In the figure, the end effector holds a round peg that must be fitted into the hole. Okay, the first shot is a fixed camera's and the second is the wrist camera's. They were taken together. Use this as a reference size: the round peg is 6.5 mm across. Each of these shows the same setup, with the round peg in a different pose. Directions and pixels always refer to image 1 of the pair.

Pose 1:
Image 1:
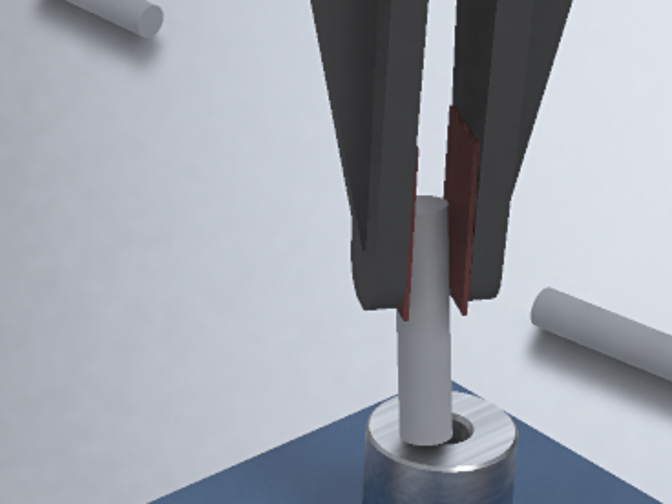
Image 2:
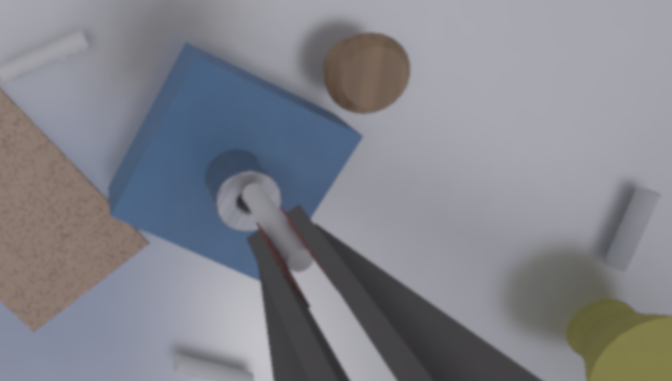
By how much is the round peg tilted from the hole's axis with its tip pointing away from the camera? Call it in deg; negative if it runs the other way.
-7
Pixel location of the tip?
(425, 434)
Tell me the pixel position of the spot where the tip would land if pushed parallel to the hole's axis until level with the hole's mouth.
(425, 438)
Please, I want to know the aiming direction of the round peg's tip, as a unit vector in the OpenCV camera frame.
[0.08, 0.92, 0.39]

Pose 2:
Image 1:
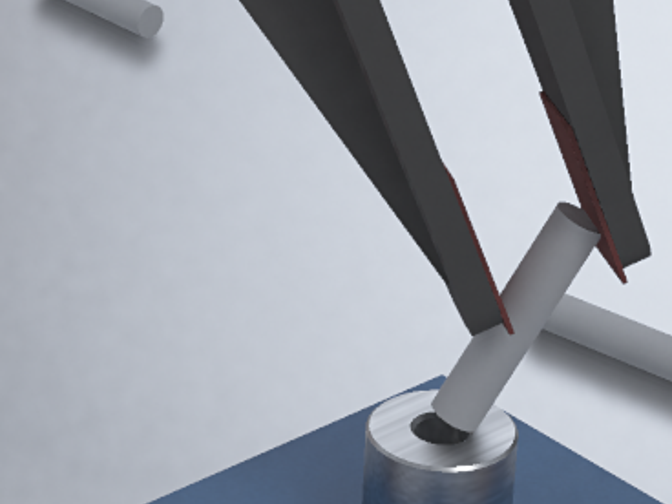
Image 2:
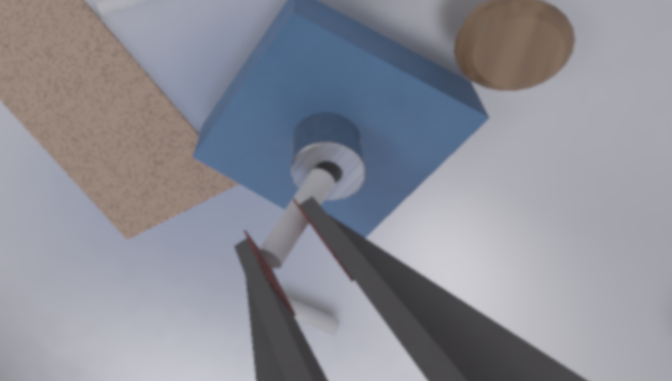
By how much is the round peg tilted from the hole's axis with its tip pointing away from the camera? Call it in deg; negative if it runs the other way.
-7
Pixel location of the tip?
(454, 415)
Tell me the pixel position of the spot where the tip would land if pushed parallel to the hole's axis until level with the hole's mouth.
(453, 426)
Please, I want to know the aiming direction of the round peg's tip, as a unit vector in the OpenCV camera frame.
[-0.44, 0.79, 0.43]

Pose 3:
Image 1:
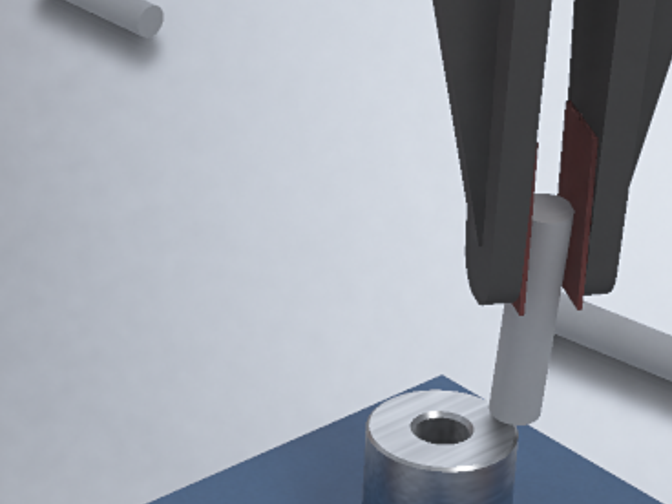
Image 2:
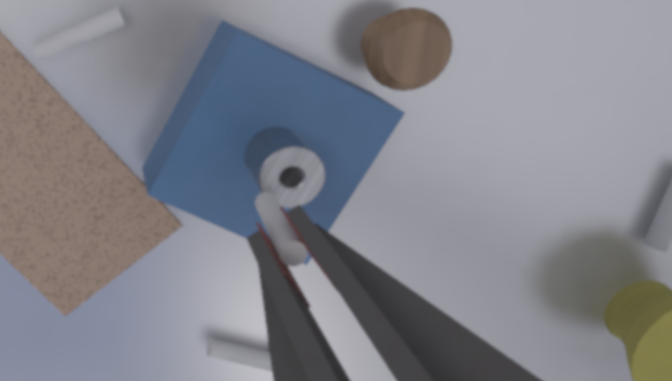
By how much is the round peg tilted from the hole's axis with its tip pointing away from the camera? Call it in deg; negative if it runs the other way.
5
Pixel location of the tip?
(514, 409)
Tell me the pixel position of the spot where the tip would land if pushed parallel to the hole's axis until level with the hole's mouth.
(514, 413)
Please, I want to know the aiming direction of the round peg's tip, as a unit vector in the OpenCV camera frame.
[-0.02, 0.80, 0.60]

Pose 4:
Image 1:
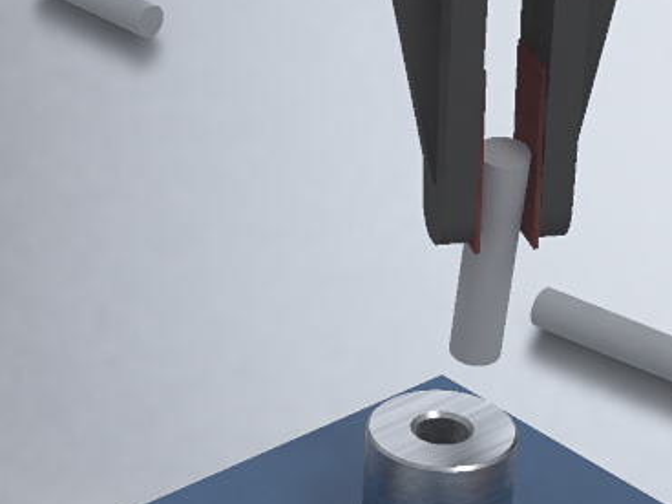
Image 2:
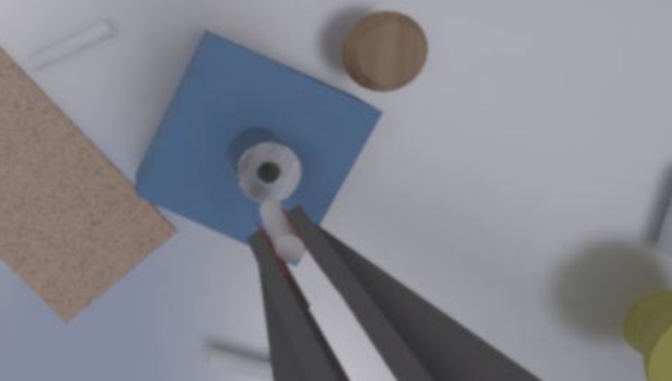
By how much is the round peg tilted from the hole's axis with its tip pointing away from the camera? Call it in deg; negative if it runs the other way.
8
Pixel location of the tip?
(474, 350)
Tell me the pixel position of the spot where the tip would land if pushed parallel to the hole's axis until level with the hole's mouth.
(471, 396)
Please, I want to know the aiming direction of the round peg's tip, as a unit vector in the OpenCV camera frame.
[-0.01, 0.77, 0.63]

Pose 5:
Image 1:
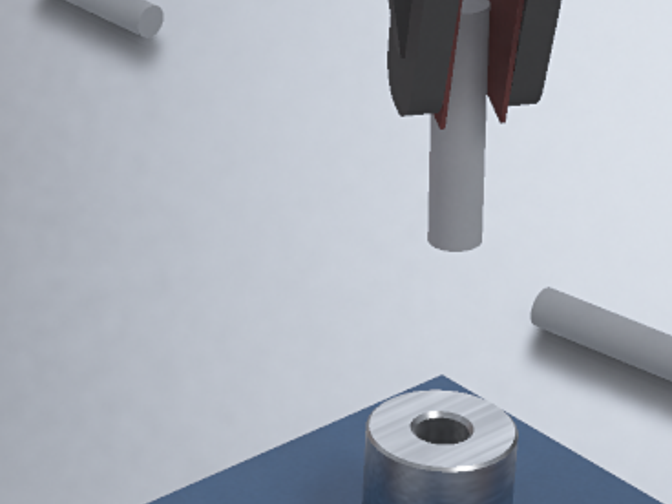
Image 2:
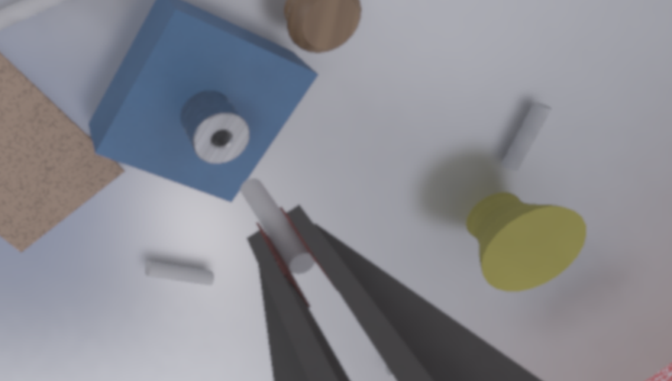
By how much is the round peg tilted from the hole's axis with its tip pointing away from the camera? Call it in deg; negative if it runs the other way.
-2
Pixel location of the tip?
(454, 239)
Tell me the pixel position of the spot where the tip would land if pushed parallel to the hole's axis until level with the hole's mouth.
(442, 428)
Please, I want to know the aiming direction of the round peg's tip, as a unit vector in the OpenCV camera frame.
[0.05, 0.88, 0.48]
